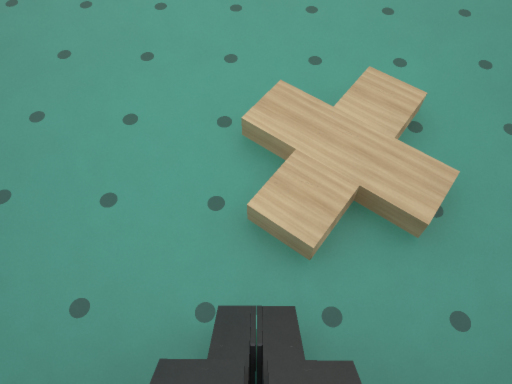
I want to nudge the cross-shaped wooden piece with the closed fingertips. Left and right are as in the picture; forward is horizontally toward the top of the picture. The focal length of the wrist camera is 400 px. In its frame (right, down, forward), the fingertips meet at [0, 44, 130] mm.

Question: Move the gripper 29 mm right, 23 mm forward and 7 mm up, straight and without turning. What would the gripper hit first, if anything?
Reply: Nothing

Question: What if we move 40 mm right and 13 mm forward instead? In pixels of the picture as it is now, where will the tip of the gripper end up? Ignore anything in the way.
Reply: [372, 287]
